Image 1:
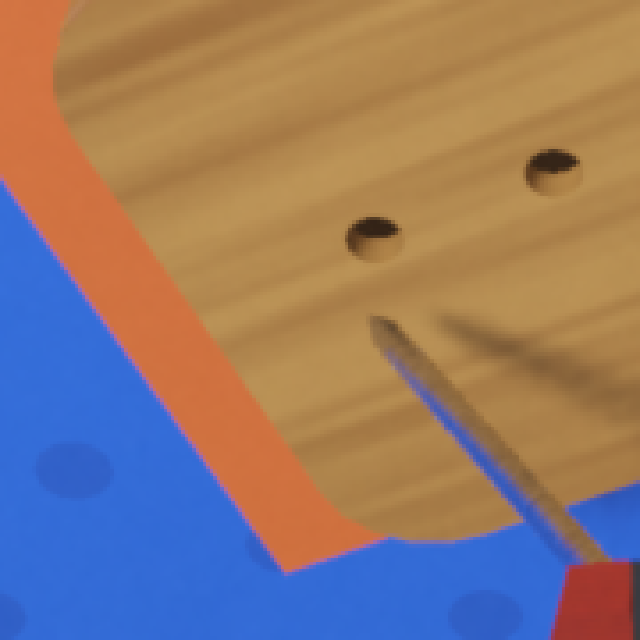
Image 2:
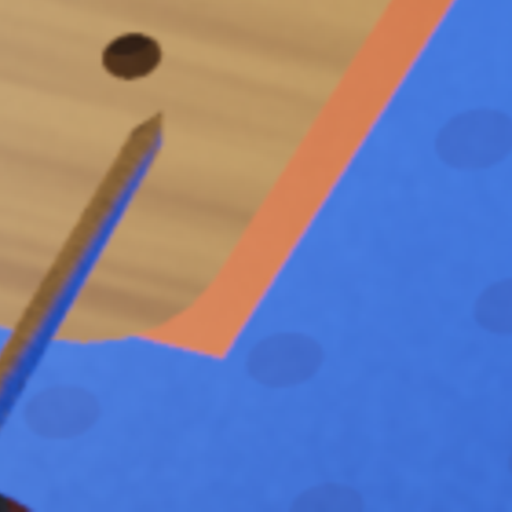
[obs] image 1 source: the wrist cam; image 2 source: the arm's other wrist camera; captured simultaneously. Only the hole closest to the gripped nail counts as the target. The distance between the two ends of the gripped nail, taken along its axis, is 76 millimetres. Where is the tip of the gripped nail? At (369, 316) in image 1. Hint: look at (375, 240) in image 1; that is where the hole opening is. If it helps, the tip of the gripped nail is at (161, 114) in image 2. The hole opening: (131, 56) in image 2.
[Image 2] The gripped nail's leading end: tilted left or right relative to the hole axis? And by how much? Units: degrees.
right, 26°
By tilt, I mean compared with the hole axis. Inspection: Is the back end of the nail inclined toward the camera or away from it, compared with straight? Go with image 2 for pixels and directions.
The back end is inclined 15° toward the camera.
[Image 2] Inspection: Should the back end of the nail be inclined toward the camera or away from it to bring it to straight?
The back end should be inclined 15° away from the camera.
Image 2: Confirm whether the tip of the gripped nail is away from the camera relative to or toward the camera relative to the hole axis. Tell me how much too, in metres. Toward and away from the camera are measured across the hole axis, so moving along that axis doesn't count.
toward, 0.001 m
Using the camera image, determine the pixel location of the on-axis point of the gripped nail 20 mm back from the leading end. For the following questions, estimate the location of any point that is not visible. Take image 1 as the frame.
(477, 438)
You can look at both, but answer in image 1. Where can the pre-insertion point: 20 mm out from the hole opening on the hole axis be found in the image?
(354, 442)
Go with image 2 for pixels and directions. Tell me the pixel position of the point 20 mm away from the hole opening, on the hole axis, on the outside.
(187, 264)
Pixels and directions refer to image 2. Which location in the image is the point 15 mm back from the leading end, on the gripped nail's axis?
(88, 239)
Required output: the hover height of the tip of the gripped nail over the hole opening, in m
0.007 m
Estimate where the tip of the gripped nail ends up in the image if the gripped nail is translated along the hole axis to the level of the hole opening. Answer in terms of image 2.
(142, 47)
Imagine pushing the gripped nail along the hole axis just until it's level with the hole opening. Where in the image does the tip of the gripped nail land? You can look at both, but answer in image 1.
(376, 251)
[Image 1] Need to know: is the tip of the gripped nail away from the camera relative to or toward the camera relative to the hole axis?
away
